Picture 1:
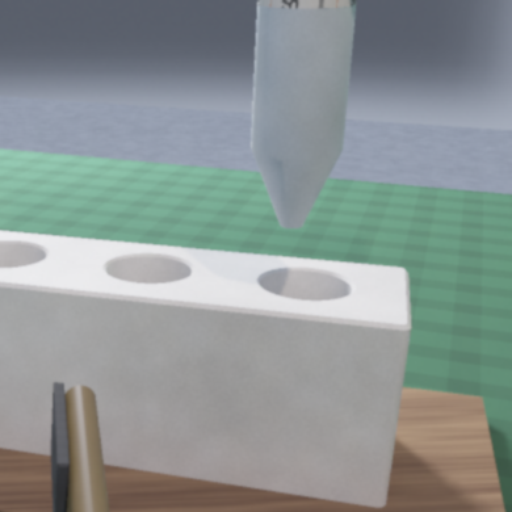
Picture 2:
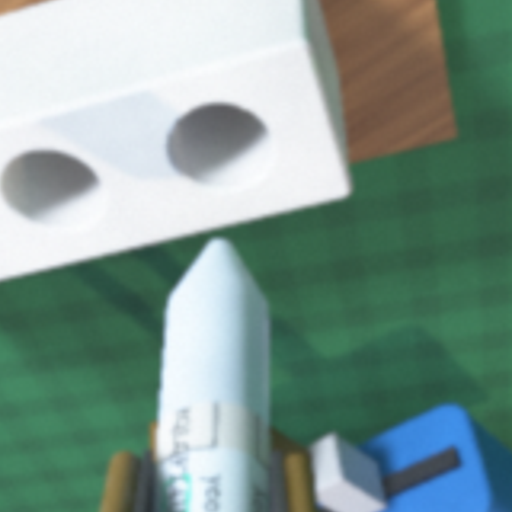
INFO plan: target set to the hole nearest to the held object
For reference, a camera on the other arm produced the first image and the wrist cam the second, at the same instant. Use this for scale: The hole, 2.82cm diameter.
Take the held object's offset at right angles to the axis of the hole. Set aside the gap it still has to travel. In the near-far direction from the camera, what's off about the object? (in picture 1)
It's too near the camera.
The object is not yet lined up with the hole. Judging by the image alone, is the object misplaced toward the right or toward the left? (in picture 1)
Toward the left
